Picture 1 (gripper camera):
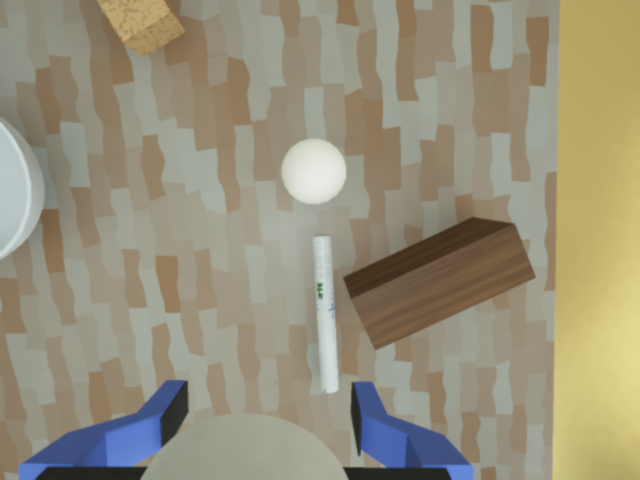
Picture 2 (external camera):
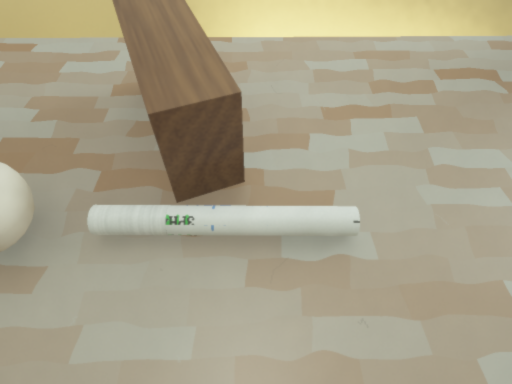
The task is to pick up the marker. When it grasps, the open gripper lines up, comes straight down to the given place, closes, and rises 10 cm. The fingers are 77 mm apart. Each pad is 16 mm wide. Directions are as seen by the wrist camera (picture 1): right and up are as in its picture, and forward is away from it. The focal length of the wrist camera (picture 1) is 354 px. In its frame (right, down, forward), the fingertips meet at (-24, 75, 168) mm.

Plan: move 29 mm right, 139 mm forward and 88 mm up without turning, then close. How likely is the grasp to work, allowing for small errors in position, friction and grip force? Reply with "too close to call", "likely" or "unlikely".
too close to call

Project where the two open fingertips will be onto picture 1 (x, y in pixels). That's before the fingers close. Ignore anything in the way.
(281, 223) and (370, 225)

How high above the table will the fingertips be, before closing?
3 mm

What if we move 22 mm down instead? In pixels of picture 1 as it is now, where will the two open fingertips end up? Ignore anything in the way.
(188, 442) and (350, 443)

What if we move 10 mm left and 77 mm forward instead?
(215, 346) and (326, 348)

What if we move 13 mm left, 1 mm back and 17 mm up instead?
(160, 359) and (323, 361)

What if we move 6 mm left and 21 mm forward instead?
(192, 378) and (336, 379)
